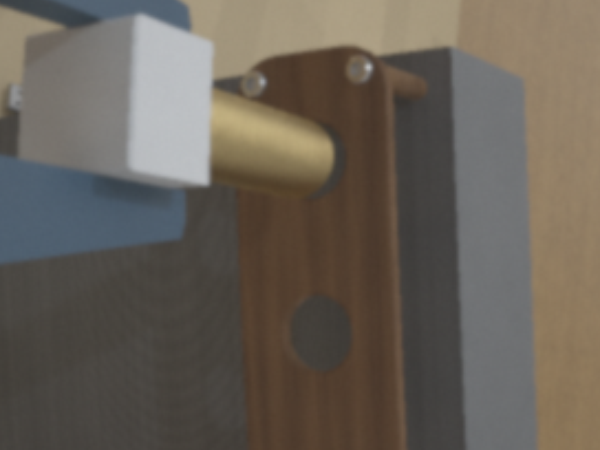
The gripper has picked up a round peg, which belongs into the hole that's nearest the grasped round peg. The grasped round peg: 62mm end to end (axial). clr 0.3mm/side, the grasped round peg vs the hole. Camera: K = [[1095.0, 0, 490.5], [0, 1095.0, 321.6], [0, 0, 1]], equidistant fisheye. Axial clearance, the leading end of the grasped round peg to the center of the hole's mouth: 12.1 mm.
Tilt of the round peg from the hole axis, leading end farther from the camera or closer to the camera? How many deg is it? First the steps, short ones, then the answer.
If it were straight, the round peg would be seen about 32° from end-on
It's seen about 30° from end-on
Its back end leans 32 - 30 = 2° closer to the camera, so its leading end points farther from the camera
So: 2° farther
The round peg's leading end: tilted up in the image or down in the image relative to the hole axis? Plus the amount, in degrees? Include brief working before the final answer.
Leading end at (298, 159)
50 mm back along its center line: (126, 112)
If it were straight, that would be at (116, 133)
The difference has a component of 21.6 px up in the image
At about 7.13 px/mm, that's 21.6 / 7.13 = 3.0 mm
Its back end leans asin(3.0 / 50) = 3° that way, so its leading end points down in the image
So: 3° down
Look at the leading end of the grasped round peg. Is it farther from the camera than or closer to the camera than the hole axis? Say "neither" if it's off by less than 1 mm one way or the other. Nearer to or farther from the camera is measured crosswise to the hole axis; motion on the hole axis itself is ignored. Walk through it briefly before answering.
Leading end at (298, 159), hole at (310, 159)
Gap along the axis ≈ 12.1 mm
Pushed straight in, it lands at (330, 164)
Its miss has a component of 20.9 px closer to the camera
Scale that way ≈ 4.53 px/mm
Offset = 20.9 / 4.53 = 4.6 mm
So: Closer
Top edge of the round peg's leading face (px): (305, 120)
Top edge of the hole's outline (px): (316, 121)
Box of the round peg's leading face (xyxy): [264, 120, 332, 198]
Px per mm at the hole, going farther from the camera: 4.5
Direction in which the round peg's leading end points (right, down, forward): [0.33, 0.00, 0.95]
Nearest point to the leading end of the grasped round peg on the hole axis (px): (276, 154)
